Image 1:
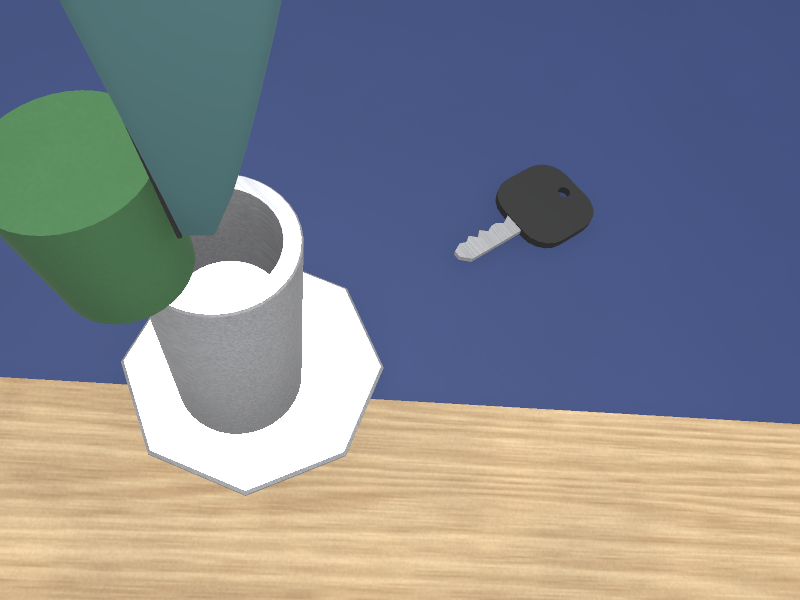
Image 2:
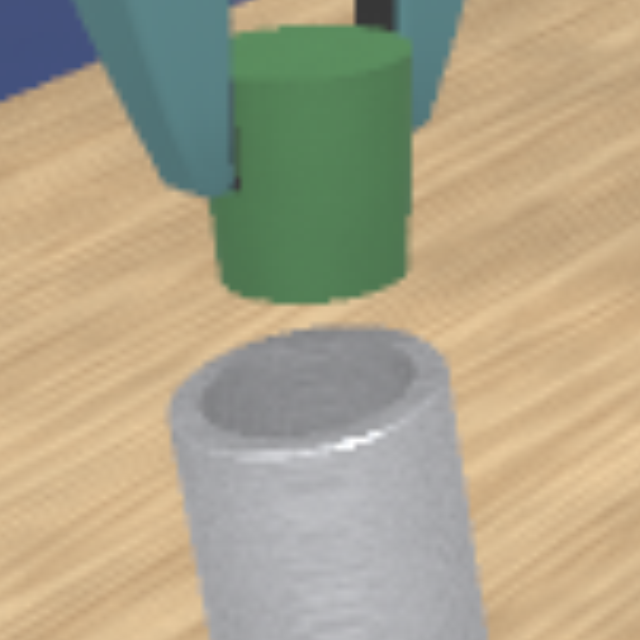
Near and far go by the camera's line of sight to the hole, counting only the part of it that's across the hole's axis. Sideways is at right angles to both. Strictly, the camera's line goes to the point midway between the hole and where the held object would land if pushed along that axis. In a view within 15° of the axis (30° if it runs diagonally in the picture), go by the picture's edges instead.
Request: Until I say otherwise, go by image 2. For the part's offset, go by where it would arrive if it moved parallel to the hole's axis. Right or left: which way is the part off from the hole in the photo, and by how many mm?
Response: Right, 3.0 mm

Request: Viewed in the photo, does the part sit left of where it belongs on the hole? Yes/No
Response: No

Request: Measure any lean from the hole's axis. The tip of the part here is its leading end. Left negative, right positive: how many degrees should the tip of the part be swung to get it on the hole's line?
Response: 6°

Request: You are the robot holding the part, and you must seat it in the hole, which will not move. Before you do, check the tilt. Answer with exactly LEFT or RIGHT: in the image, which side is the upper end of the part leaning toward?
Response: RIGHT

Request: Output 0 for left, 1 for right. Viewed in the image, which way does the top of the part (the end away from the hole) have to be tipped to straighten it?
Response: 0

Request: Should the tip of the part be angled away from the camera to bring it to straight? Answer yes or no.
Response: yes

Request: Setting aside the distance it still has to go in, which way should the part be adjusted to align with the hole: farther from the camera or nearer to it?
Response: Nearer

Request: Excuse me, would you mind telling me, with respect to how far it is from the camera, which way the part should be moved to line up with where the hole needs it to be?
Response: Nearer the camera

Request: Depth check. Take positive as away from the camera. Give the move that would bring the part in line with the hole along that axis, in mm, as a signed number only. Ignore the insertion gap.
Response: -16.5
